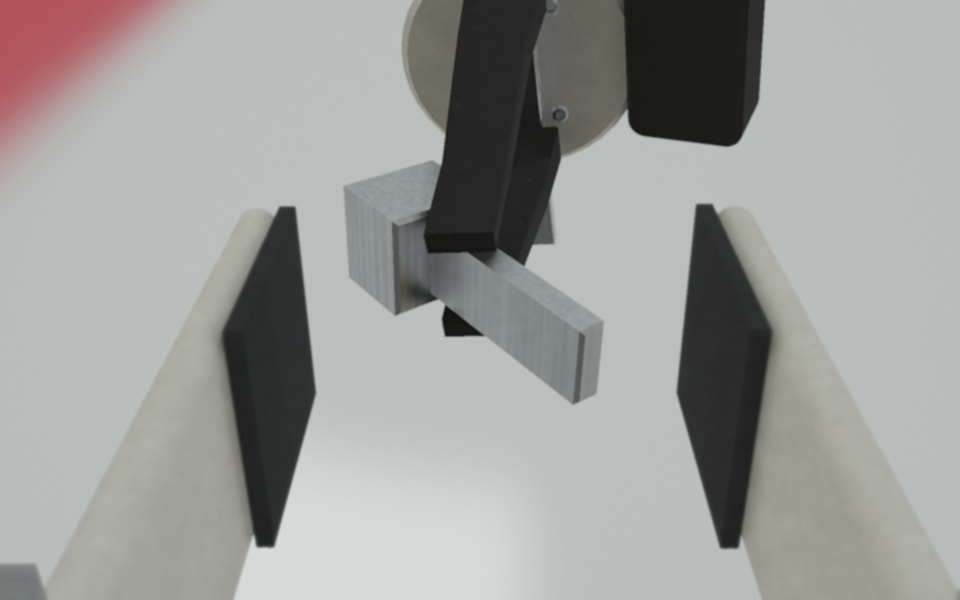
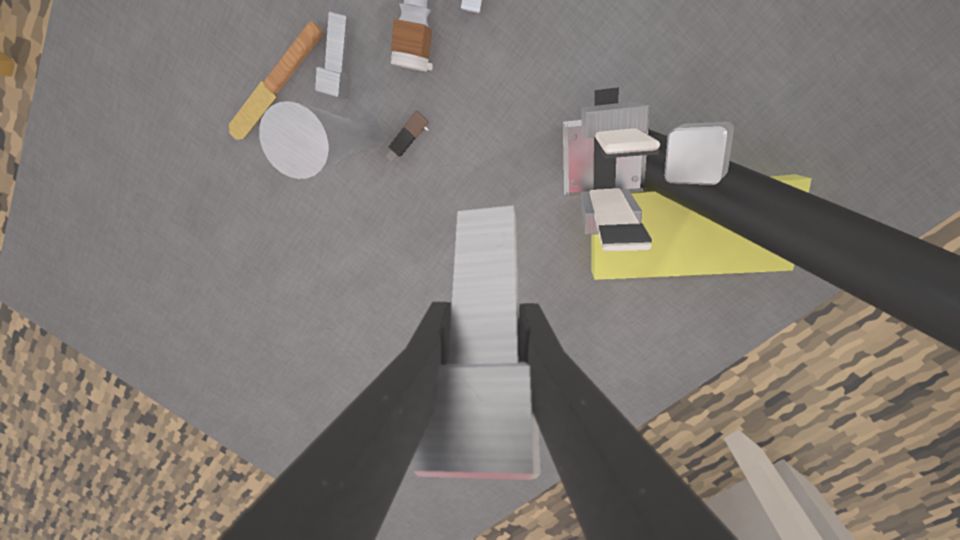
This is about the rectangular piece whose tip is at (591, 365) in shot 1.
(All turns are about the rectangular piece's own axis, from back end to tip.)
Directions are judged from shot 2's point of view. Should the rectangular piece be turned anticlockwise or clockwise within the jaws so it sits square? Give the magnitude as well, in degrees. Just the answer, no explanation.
Clockwise, 11 degrees
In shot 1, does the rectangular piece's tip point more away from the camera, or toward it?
Toward
